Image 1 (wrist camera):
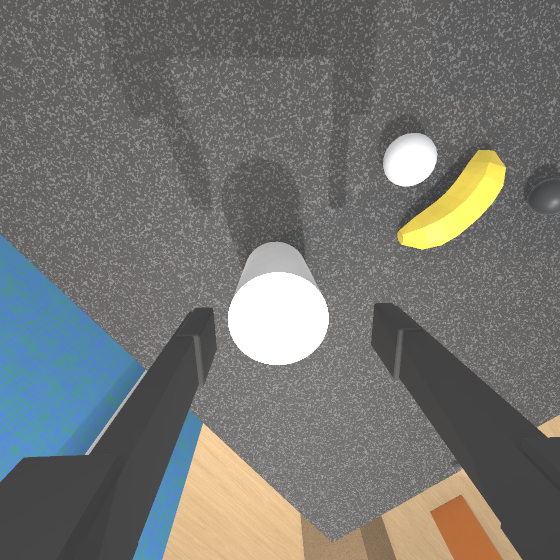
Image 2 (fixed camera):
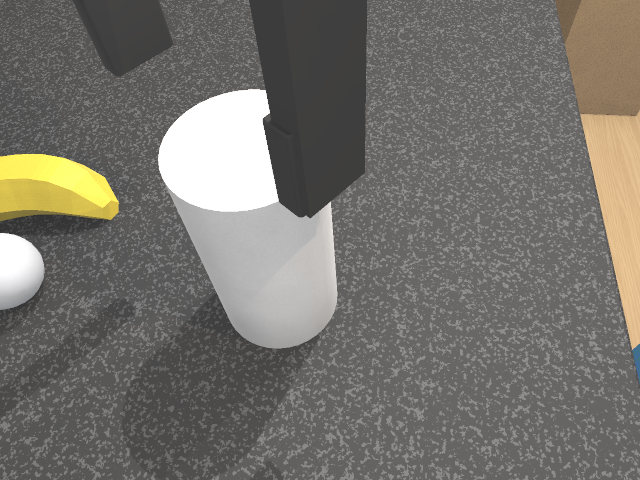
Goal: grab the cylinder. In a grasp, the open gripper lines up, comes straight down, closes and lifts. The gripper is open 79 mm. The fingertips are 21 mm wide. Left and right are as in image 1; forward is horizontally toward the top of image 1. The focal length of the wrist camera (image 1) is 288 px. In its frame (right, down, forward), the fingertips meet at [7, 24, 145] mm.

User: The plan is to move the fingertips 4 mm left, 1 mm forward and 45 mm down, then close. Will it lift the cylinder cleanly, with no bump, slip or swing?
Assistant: Yes.

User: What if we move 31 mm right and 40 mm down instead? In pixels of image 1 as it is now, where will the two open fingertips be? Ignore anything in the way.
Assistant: [276, 300] and [398, 297]

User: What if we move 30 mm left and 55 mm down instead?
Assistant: [186, 293] and [302, 290]
